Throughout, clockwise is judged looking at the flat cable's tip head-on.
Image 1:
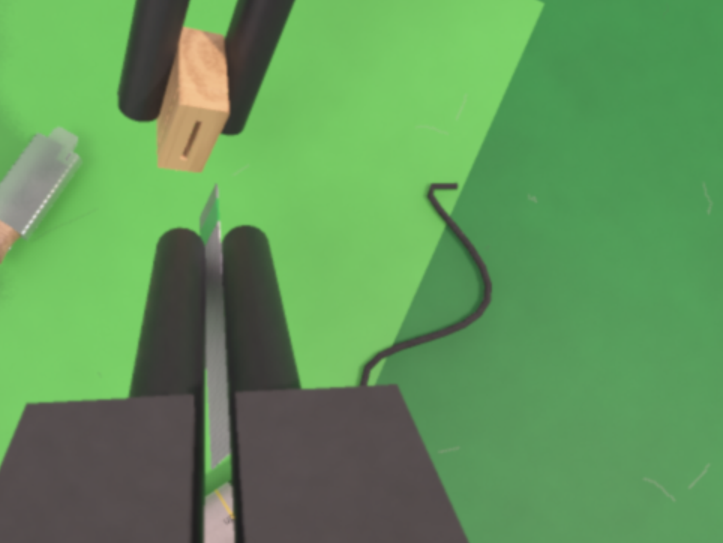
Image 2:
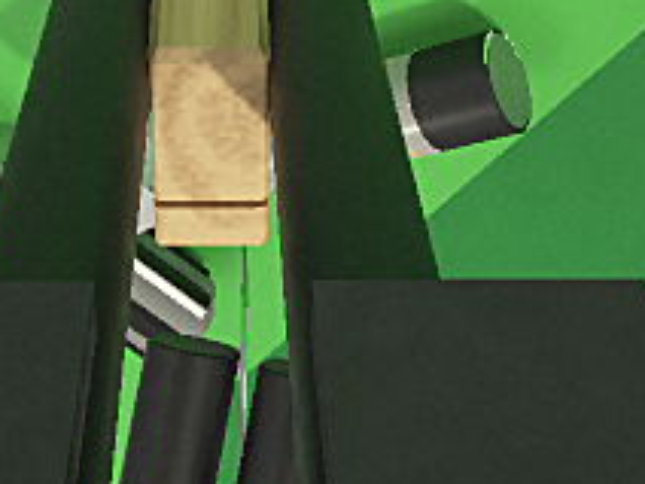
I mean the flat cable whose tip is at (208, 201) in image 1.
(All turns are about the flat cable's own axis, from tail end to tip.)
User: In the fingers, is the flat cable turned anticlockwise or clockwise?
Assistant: anticlockwise

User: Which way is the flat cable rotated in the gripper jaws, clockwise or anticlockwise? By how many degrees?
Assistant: 18° anticlockwise
